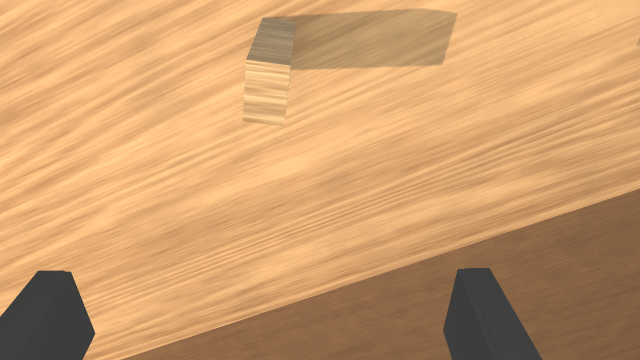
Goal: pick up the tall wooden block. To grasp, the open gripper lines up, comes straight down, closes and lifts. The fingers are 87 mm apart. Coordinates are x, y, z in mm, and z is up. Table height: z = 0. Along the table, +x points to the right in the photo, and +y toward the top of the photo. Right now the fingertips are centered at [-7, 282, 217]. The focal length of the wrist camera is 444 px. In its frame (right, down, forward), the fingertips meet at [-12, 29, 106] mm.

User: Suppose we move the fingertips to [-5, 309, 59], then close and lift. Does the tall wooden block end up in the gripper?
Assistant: No.

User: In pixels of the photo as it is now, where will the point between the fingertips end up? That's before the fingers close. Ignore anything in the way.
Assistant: [294, 25]

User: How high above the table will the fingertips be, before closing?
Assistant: 59 mm

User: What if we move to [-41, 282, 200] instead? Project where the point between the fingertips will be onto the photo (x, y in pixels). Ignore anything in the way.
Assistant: [146, 254]

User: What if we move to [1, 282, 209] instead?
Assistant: [301, 276]

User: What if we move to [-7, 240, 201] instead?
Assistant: [280, 354]
